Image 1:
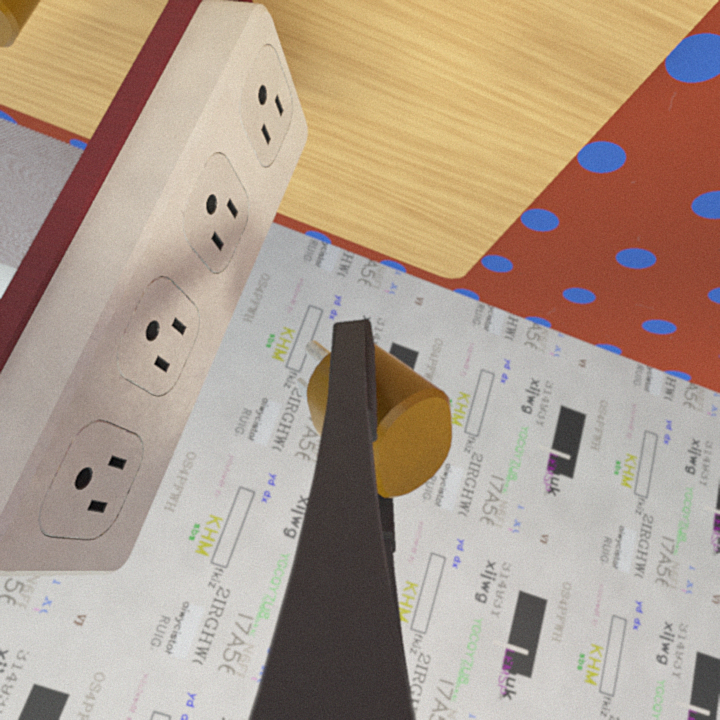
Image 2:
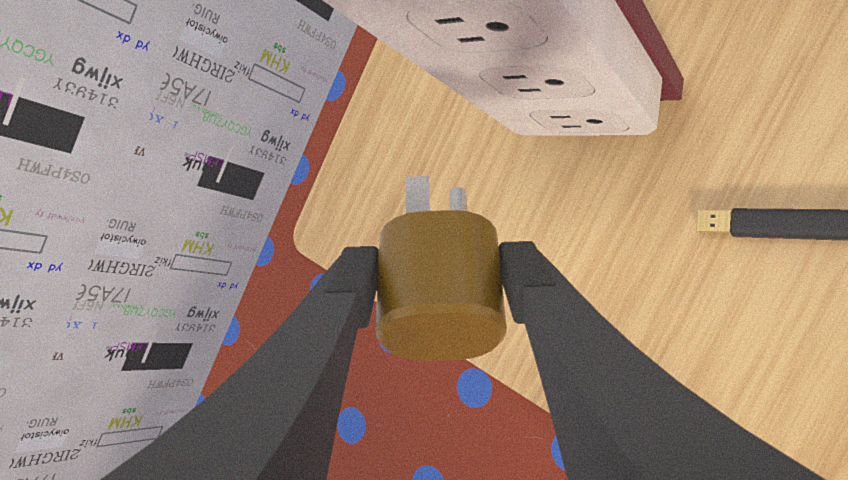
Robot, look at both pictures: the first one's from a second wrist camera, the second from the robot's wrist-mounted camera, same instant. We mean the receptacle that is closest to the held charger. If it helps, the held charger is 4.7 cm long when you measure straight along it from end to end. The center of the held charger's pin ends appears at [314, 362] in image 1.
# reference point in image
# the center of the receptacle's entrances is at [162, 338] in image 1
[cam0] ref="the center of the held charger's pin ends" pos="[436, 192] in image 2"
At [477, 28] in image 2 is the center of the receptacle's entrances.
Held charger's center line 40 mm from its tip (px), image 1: [399, 433]
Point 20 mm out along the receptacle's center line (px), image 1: [222, 355]
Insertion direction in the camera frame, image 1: [-0.94, -0.24, 0.25]
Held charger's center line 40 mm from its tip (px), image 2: [440, 314]
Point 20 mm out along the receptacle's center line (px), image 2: [467, 101]
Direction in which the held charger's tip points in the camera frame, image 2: [-0.01, -0.79, 0.62]
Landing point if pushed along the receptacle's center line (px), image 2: [457, 43]
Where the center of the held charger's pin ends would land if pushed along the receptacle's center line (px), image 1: [188, 329]

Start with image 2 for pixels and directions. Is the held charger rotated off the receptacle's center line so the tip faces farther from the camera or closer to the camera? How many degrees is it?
Farther, 33.9°

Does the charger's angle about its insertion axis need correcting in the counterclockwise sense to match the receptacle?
Yes.

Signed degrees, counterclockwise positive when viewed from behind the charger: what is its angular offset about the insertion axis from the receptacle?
-26.8

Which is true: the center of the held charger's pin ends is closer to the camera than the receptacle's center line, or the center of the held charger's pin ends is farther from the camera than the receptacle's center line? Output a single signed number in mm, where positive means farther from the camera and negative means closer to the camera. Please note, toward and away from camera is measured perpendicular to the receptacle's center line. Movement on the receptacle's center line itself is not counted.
12
